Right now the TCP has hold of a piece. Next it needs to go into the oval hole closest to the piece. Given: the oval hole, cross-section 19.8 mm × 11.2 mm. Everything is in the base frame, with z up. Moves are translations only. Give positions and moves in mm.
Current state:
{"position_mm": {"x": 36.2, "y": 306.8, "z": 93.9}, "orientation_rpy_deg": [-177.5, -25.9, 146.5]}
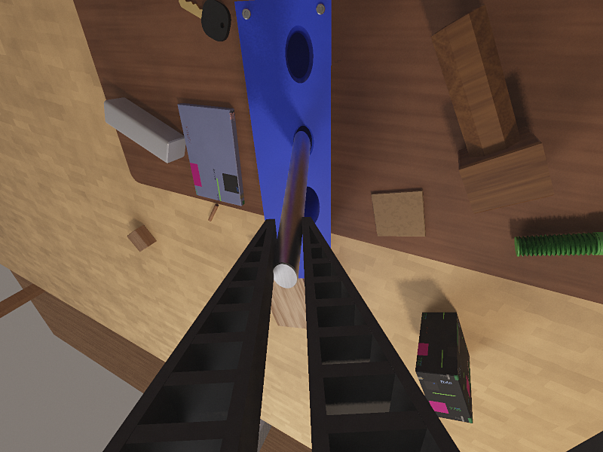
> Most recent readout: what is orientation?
[-177.5, -25.9, 146.5]
